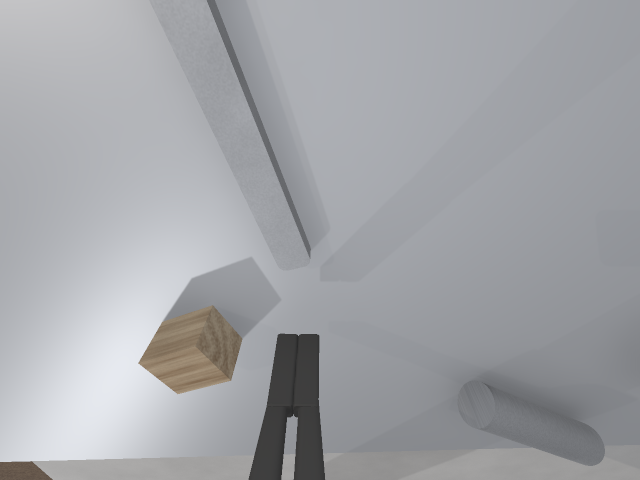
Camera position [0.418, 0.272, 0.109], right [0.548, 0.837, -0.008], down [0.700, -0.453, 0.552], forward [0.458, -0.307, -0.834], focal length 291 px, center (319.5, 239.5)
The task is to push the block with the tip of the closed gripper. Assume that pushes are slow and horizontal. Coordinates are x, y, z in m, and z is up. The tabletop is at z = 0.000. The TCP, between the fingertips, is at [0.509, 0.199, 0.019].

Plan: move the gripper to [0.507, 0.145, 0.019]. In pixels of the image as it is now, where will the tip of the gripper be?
[213, 373]

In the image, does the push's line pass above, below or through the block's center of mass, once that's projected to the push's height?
Below it

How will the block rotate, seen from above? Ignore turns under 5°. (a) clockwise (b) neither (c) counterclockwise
a

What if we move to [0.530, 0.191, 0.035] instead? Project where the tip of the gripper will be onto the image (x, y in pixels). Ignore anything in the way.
[308, 397]

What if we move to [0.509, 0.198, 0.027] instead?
[296, 355]

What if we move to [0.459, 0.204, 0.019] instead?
[234, 266]
